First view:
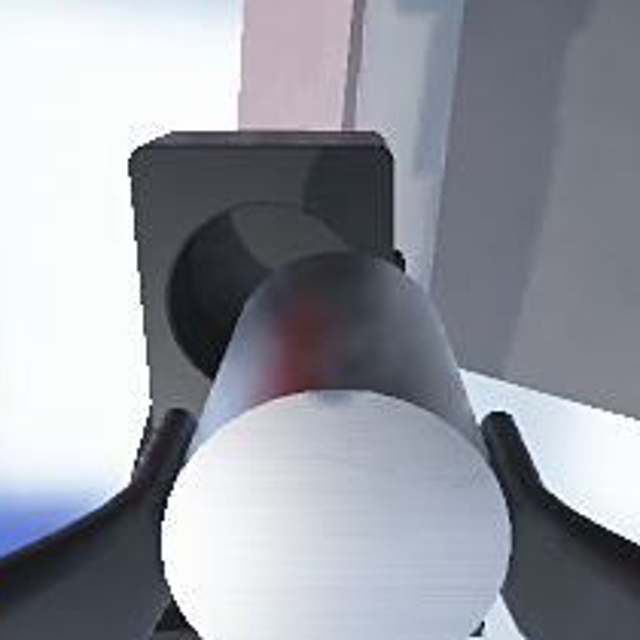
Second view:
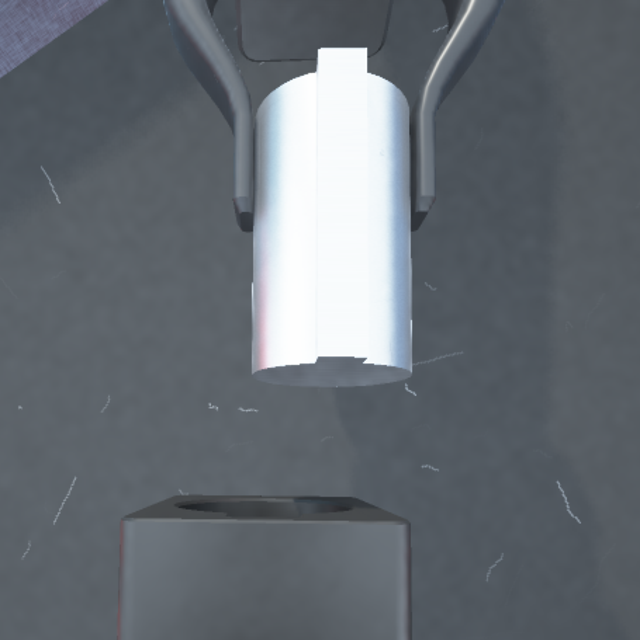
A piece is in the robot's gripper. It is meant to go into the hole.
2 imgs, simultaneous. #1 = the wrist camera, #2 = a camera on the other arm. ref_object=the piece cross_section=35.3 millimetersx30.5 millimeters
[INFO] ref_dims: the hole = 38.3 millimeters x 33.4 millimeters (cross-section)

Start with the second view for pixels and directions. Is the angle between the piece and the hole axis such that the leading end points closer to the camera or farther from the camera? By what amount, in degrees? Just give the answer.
0°
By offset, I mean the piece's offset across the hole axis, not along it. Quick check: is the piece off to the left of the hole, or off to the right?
It's off to the right.
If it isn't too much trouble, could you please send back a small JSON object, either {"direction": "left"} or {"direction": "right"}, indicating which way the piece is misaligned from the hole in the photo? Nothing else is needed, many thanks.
{"direction": "right"}
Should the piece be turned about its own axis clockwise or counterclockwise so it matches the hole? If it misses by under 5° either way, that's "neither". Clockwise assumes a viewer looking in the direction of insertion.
neither
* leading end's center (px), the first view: (340, 355)
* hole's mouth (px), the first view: (268, 304)
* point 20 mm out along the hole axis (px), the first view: (256, 341)
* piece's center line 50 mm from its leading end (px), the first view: (338, 544)
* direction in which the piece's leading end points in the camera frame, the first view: [-0.04, -0.35, 0.94]
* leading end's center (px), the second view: (330, 376)
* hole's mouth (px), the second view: (265, 504)
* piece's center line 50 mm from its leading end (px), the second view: (330, 129)
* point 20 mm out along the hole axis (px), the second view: (266, 400)
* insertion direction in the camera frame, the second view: [-0.01, 1.00, -0.08]
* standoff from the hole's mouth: 0.0248 m
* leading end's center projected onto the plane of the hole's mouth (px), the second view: (330, 505)
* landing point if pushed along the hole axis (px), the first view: (340, 307)
